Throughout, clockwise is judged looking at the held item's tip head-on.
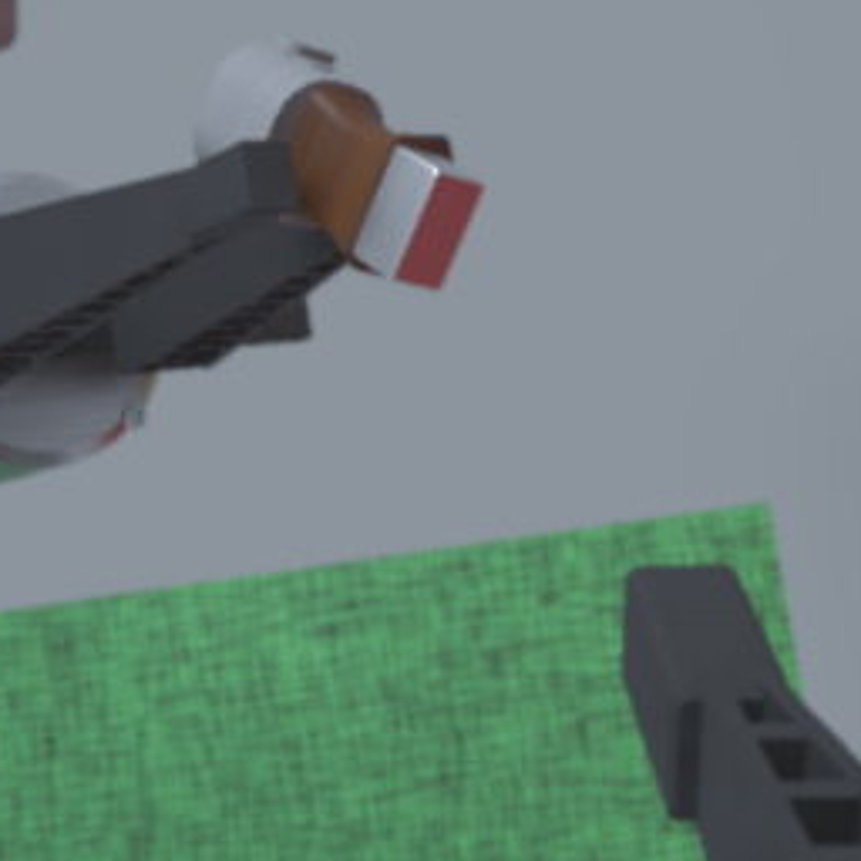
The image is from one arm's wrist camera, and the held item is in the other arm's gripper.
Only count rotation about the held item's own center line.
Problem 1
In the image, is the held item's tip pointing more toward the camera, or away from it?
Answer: Toward
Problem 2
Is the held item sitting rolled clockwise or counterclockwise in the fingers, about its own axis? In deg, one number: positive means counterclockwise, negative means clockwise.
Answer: -15
